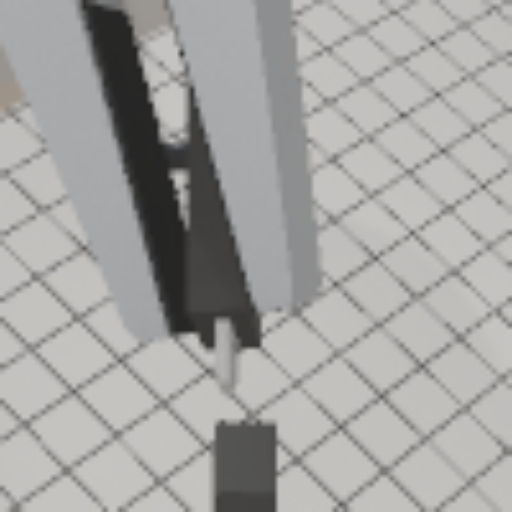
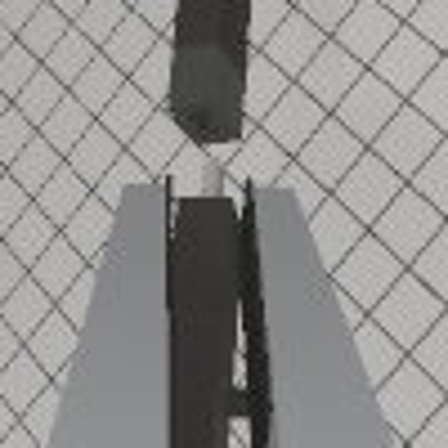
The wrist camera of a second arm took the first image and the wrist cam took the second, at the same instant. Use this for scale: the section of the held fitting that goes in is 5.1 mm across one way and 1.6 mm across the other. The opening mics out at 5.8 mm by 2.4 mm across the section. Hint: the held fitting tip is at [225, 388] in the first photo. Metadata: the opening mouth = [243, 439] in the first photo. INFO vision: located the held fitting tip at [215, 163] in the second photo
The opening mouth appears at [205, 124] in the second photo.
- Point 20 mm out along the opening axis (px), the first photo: [242, 260]
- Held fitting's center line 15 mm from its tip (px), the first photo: [225, 256]
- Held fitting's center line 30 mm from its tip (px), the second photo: [194, 423]
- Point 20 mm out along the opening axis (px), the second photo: [191, 287]
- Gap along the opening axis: 5.3 mm
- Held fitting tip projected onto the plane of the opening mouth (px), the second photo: [218, 121]
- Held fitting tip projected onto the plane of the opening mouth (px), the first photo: [226, 438]
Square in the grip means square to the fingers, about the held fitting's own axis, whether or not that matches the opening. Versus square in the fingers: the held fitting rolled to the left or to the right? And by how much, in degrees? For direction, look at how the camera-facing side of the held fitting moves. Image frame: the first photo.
Unclear from this view: somewhere between 0° and 40° right. I'd look again from closer, or from another side.
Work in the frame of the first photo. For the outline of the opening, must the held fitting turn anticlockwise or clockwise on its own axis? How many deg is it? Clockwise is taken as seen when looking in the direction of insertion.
Can't tell exactly from this view: probably between 1° clockwise and 39° anticlockwise. A closer look or another angle would help.
